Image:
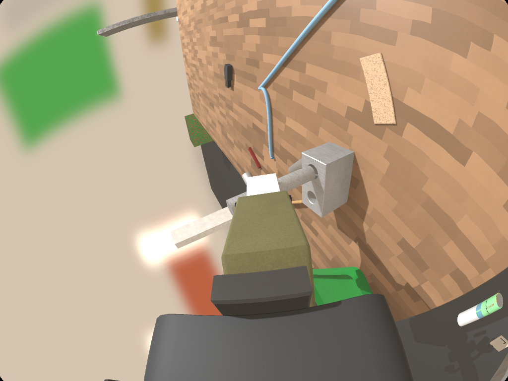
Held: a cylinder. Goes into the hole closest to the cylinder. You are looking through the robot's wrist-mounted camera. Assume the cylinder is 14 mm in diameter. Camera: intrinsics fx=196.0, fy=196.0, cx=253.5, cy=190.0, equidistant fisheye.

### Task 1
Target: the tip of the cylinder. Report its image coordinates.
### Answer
[310, 172]
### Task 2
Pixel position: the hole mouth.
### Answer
[312, 171]
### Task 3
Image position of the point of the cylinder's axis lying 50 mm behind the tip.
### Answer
[266, 192]
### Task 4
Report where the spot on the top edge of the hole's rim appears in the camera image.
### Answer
[309, 164]
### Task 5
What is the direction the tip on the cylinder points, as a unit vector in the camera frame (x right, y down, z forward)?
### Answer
[0.87, -0.37, 0.32]
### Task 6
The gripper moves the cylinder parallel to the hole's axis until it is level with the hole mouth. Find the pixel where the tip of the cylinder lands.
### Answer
[312, 171]
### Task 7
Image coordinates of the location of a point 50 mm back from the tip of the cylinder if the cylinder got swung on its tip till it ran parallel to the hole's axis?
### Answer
[266, 192]
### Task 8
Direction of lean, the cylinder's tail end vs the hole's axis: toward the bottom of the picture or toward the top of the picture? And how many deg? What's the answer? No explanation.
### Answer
0 degrees
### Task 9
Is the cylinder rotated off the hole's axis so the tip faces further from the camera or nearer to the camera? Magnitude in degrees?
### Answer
0 degrees
